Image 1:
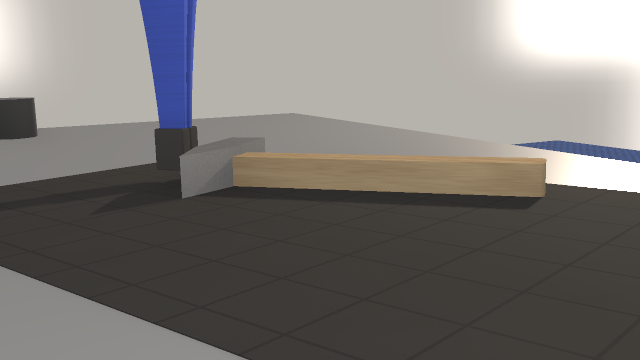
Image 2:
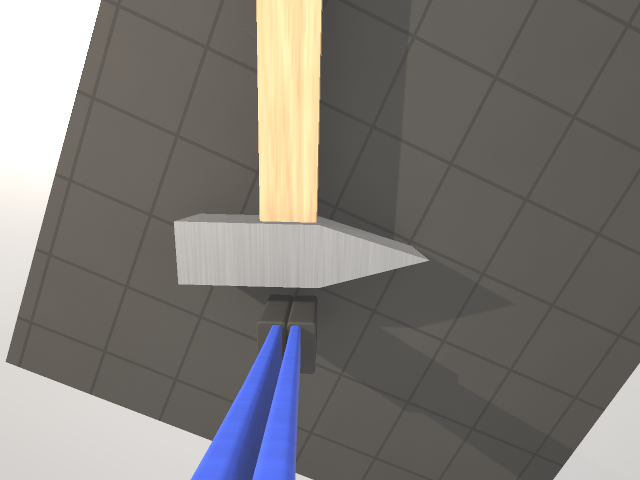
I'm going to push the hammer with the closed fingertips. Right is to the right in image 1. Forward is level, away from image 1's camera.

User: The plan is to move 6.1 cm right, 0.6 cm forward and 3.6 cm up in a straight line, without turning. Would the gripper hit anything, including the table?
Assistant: Yes.
